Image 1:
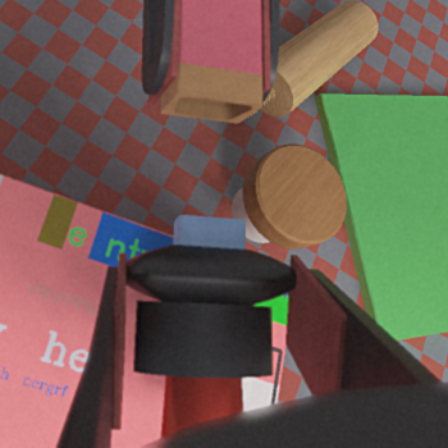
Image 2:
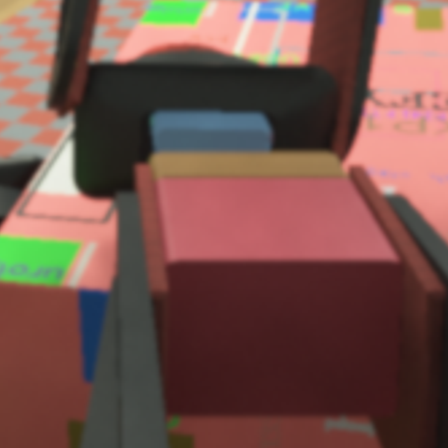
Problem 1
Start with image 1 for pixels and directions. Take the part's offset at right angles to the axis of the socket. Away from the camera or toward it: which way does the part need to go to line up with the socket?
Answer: toward
